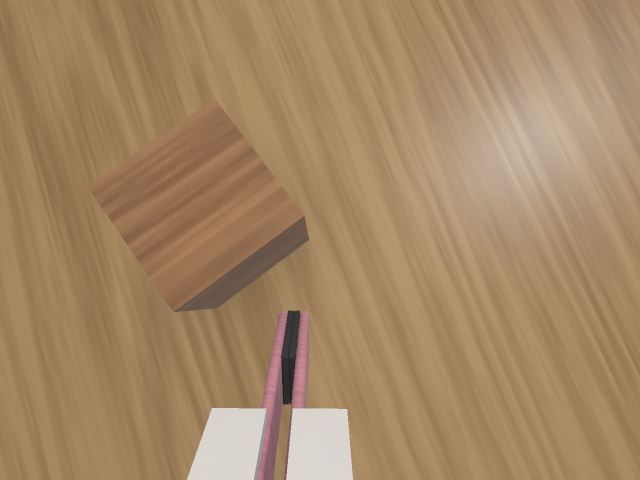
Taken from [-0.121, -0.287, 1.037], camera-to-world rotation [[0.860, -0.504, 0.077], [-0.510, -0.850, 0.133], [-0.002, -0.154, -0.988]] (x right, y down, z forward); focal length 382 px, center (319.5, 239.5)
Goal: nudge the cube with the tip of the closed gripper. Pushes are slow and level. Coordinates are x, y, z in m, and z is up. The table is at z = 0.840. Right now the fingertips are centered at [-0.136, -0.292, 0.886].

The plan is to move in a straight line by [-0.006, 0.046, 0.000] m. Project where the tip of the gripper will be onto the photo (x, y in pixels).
[224, 237]

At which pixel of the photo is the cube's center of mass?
[216, 217]

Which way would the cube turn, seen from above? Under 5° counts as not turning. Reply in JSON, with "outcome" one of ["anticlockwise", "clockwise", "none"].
{"outcome": "none"}

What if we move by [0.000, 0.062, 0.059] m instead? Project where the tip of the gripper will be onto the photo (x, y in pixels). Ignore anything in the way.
[157, 137]

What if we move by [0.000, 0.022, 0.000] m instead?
[266, 282]

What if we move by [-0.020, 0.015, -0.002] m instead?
[231, 325]

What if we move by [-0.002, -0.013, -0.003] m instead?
[308, 364]

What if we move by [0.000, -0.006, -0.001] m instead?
[303, 346]

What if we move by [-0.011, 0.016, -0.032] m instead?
[262, 307]

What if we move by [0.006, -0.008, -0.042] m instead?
[319, 332]
